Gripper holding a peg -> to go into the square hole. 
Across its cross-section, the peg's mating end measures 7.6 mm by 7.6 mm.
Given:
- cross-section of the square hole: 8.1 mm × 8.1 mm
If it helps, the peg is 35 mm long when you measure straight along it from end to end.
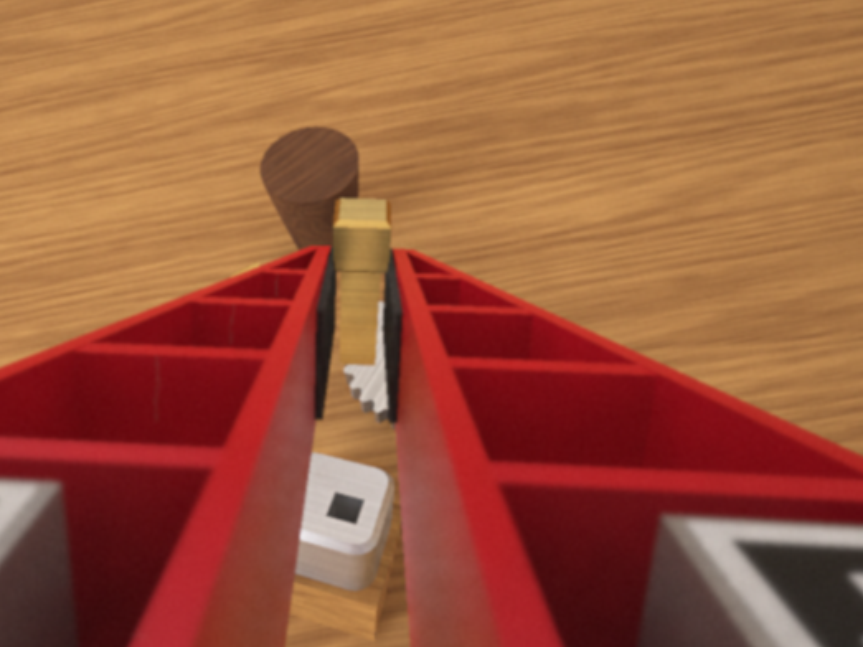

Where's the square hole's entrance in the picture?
[345, 507]

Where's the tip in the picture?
[357, 355]

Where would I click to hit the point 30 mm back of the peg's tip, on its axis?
[362, 234]

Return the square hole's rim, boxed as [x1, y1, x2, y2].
[325, 491, 364, 524]

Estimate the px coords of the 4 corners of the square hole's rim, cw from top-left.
[335, 491], [364, 499], [356, 524], [325, 516]

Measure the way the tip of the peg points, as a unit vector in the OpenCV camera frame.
[0.01, 0.82, 0.57]

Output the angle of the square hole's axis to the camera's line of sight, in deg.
38.1°

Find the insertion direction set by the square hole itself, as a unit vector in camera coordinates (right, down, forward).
[0.01, 0.82, 0.57]

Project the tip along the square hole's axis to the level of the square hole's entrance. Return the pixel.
[352, 507]

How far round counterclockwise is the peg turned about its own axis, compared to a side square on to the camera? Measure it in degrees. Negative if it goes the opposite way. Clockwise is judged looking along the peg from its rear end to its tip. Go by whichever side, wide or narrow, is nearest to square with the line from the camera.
0.0

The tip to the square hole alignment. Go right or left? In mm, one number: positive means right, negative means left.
-1.8

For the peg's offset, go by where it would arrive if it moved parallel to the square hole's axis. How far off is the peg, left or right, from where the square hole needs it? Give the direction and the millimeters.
1.8 mm right

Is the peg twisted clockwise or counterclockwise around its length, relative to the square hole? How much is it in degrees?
Counterclockwise, 14.7°

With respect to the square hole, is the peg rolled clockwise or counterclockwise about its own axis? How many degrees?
Counterclockwise, 14.7°
